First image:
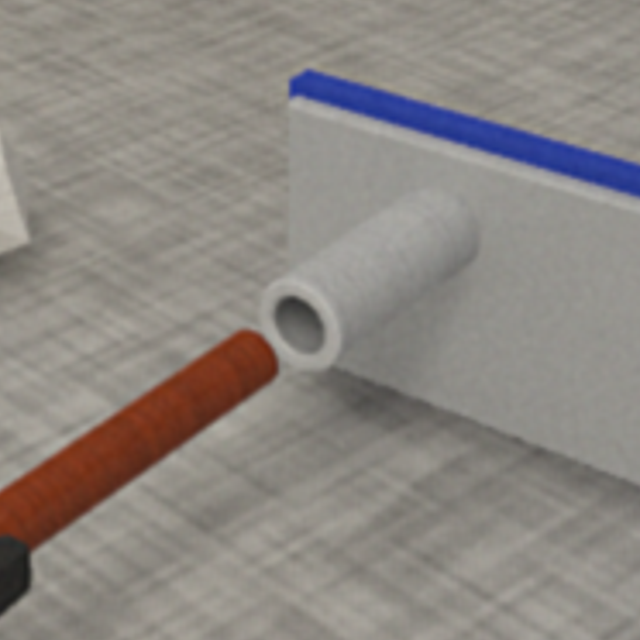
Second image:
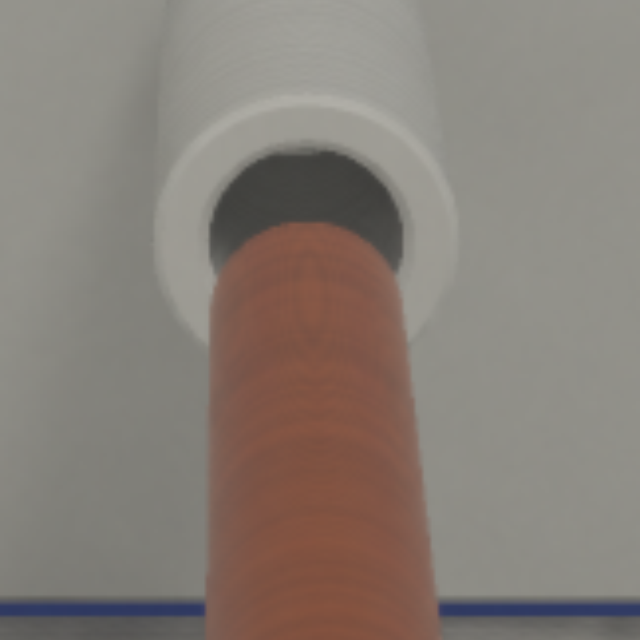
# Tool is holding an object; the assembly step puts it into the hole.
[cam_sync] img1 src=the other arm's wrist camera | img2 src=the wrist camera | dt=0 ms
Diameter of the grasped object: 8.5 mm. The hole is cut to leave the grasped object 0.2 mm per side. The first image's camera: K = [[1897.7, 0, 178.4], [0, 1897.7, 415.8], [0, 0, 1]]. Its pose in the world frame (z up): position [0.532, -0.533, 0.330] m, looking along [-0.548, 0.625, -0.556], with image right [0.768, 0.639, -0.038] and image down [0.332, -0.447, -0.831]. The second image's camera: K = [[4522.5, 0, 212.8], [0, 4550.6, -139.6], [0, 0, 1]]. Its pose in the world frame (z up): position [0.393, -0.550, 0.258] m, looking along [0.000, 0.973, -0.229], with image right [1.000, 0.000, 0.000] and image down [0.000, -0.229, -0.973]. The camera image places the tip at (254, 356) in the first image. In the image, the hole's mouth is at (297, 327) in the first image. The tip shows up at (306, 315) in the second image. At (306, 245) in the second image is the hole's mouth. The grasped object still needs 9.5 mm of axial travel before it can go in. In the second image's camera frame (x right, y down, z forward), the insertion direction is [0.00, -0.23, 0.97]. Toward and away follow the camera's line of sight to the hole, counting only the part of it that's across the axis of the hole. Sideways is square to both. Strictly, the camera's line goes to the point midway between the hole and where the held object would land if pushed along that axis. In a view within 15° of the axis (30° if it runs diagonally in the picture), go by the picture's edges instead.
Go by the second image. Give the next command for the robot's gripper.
It's lined up and straight, so slide it straight in.
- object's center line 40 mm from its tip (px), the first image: (50, 497)
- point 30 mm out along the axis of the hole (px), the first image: (156, 425)
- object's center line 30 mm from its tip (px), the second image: (320, 580)
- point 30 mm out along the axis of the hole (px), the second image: (321, 485)
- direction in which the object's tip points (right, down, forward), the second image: [0.00, -0.23, 0.97]
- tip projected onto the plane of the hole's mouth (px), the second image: (302, 246)
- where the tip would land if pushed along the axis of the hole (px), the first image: (296, 327)
